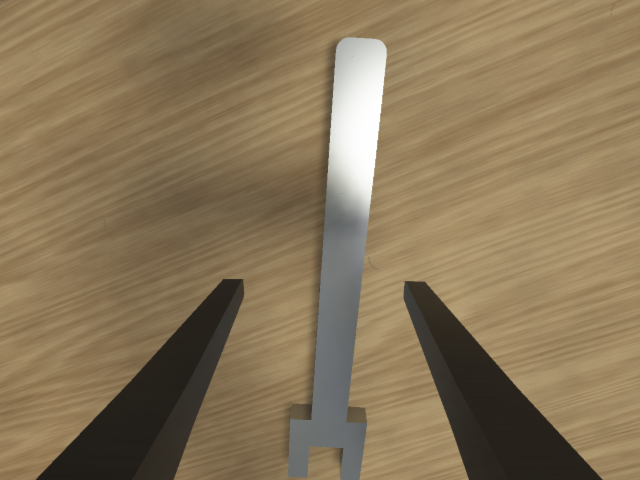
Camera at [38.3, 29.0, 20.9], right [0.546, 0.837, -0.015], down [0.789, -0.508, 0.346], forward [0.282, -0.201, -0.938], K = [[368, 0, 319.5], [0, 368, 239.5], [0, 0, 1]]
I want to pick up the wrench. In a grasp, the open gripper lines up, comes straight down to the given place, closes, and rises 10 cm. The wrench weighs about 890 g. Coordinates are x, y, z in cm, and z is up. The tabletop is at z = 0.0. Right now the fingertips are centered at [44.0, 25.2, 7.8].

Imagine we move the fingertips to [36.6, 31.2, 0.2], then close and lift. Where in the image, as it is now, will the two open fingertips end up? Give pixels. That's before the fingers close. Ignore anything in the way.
[282, 49] and [409, 49]

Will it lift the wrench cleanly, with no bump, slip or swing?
No.
